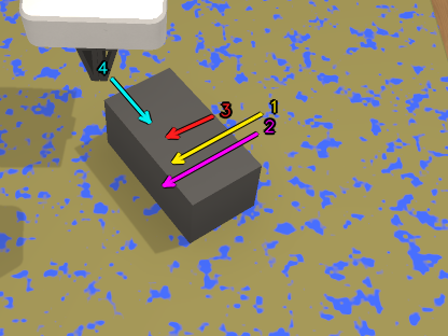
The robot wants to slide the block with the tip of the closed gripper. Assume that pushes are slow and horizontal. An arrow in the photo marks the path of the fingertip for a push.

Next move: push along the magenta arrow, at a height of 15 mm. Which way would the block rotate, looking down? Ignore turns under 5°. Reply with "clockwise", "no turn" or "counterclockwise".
clockwise
